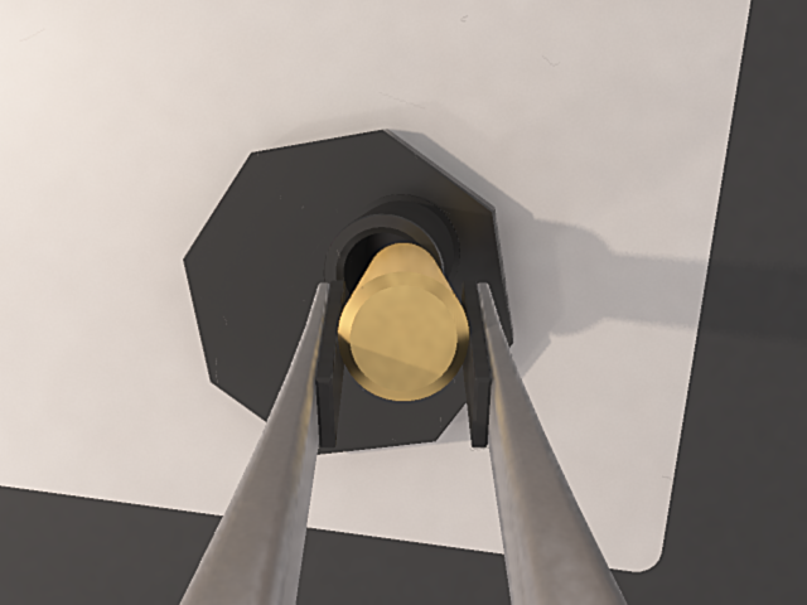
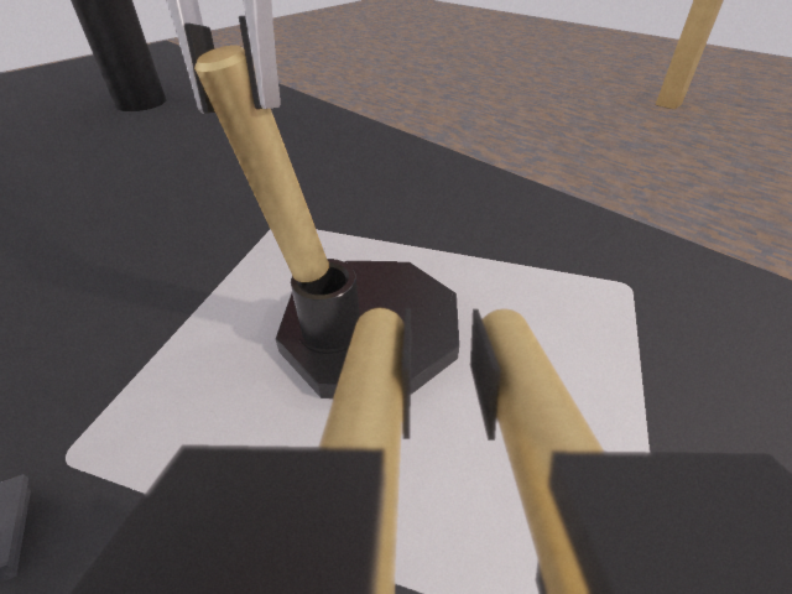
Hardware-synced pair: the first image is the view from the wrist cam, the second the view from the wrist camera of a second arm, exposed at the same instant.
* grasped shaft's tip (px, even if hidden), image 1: (403,278)
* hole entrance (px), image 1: (383,275)
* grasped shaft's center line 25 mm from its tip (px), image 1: (403,286)
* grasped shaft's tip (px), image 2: (311,271)
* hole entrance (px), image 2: (323,277)
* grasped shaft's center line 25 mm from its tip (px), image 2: (296,235)
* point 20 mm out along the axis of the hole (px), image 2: (318,248)
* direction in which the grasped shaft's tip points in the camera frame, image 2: [0.17, 0.67, 0.72]
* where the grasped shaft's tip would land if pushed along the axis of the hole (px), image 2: (312,276)
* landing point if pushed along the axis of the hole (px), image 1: (405,276)

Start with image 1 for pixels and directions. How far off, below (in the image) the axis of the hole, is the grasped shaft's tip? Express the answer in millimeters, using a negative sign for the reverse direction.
0.3

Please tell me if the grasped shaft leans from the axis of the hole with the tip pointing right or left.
left

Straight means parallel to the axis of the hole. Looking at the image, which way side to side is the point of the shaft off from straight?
Left

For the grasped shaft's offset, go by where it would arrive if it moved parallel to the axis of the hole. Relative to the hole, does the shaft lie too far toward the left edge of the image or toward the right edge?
It lies too far toward the right edge.

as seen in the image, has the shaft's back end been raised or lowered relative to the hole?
it's been raised.

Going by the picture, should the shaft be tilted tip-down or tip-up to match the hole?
tip-up
